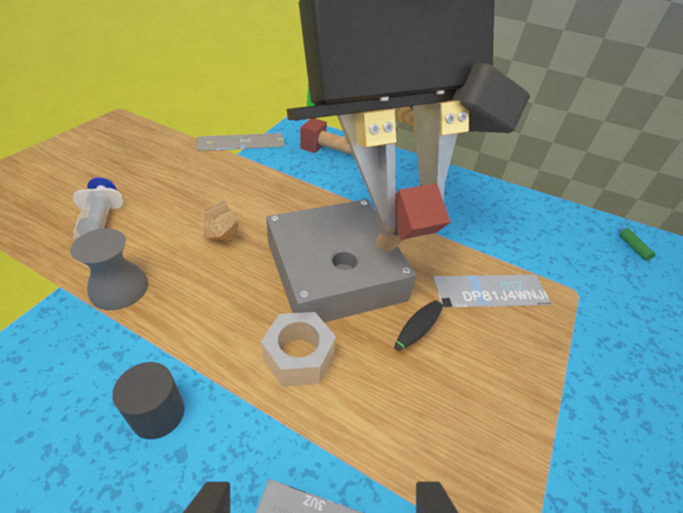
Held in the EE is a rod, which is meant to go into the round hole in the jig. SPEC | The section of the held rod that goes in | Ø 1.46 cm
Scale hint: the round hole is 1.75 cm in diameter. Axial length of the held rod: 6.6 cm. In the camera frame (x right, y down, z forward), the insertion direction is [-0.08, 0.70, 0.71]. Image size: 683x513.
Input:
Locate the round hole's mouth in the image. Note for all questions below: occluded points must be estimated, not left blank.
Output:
x=344, y=259
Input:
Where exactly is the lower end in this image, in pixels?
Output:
x=385, y=242
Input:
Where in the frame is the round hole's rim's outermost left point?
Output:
x=332, y=257
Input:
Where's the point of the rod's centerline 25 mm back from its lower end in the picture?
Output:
x=398, y=230
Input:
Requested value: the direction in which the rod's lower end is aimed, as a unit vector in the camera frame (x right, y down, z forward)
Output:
[-0.24, 0.27, 0.93]
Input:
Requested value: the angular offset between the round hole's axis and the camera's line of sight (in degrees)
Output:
45
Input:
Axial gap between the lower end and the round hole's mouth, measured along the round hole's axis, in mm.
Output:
3.7 mm
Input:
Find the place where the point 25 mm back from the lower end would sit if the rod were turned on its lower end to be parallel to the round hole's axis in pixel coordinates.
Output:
x=391, y=214
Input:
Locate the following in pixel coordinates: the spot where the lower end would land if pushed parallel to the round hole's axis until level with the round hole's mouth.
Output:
x=385, y=245
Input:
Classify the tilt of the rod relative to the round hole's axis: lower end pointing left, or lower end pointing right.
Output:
Left
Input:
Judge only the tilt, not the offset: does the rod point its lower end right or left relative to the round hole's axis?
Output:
Left
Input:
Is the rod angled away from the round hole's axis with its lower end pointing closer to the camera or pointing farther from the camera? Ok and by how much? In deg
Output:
26 degrees farther
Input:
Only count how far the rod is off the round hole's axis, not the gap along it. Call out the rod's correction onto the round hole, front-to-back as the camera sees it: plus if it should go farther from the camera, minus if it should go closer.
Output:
-20.0 mm
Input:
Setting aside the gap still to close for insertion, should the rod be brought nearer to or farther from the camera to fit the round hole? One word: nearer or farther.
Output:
nearer
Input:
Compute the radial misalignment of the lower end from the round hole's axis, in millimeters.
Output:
33.1
